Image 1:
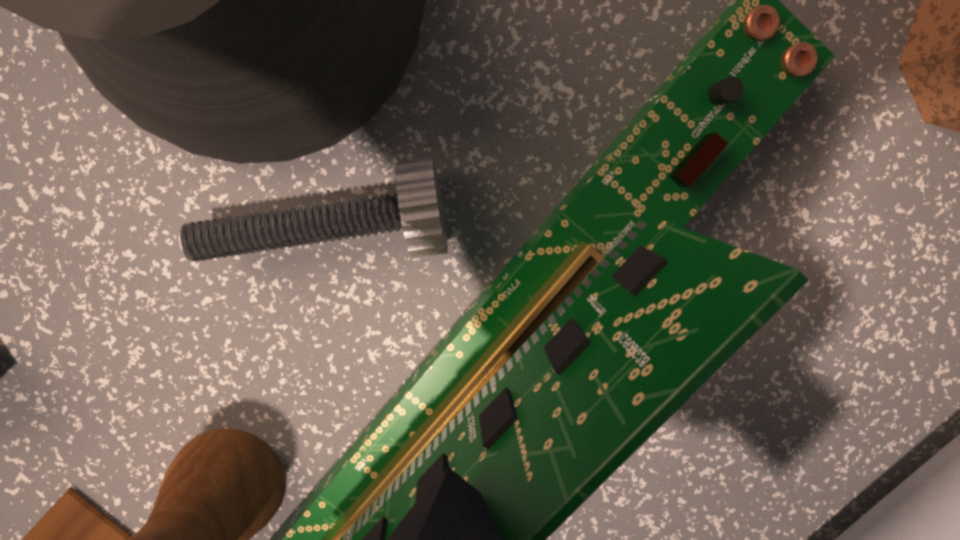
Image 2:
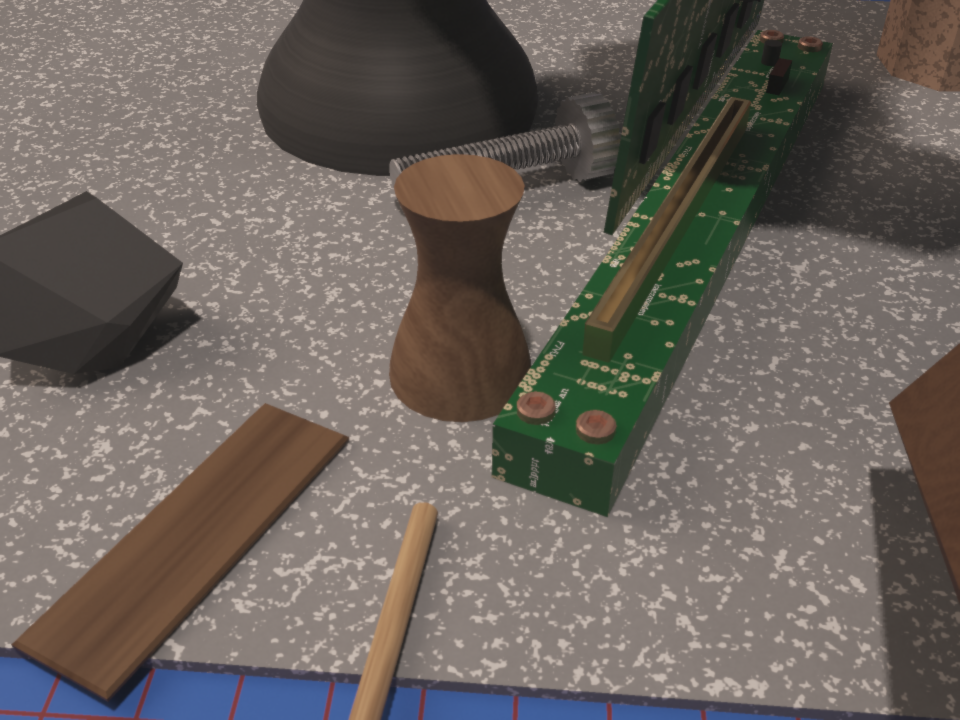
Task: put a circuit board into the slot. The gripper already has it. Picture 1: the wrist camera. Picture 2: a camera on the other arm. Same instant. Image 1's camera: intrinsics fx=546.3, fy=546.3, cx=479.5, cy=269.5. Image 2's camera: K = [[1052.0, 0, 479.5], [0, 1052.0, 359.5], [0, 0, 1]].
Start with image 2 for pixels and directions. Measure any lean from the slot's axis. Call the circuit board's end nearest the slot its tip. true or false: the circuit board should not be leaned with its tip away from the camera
true
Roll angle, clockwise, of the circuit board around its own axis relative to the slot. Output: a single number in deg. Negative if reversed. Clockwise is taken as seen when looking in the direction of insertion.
+1
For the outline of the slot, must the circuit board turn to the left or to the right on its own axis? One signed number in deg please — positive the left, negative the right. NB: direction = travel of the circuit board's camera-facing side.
-1
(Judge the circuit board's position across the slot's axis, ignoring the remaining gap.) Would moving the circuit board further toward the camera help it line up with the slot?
Yes
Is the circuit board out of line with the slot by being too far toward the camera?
No
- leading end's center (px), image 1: (461, 415)
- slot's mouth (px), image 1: (439, 435)
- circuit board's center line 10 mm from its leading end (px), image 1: (463, 447)
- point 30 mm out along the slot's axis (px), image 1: (428, 531)
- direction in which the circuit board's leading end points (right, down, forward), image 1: [-0.06, -0.23, 0.97]
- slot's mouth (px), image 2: (681, 193)
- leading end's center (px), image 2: (691, 114)
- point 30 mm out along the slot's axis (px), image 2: (703, 45)
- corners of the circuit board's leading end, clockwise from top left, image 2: (748, 27), (755, 29), (616, 229), (608, 226)
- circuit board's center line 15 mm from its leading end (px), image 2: (708, 42)
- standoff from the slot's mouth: 12 mm
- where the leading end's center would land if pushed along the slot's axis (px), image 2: (683, 168)
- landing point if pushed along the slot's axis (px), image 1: (462, 389)
